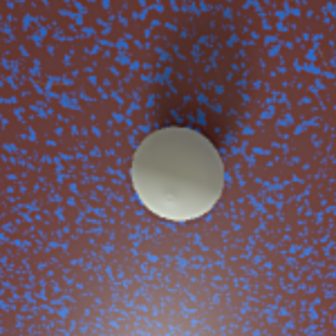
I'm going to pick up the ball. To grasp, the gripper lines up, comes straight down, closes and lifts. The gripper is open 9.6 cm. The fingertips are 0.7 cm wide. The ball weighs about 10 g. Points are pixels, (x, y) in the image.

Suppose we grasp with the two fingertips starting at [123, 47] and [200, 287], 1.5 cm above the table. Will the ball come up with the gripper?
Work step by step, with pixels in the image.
Way in: clear.
The fingers overlap it by 1.7 cm from their tips.
Width at the pads: 3.1 cm
Once gripped, the pads press on it about 10° from head-on.
Weight: about 10 g
Center of mass: [178, 174], 0.5 cm horizontally from the middle of where it's gripped
The pads can hold that.
Answer: Yes.
